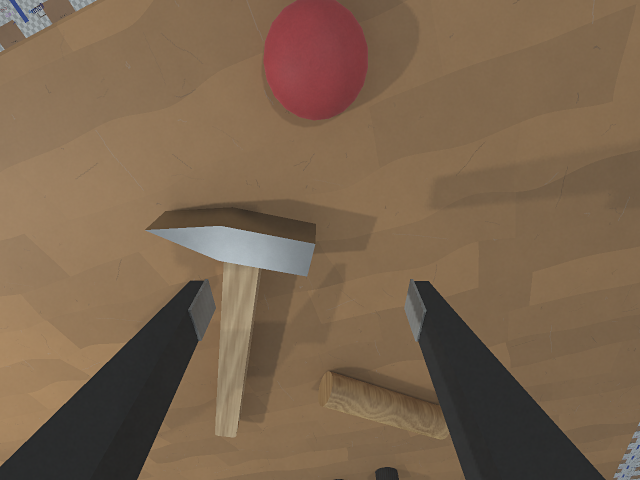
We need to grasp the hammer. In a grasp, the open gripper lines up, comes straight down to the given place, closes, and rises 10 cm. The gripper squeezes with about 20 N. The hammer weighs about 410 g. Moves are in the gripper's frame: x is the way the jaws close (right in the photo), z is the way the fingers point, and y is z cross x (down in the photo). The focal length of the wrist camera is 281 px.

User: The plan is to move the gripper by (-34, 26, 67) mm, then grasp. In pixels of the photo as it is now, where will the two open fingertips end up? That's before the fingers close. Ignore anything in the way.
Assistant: (204, 255) and (326, 255)

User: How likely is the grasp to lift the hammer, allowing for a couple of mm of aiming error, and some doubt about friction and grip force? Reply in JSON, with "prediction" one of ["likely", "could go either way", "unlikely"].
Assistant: {"prediction": "likely"}
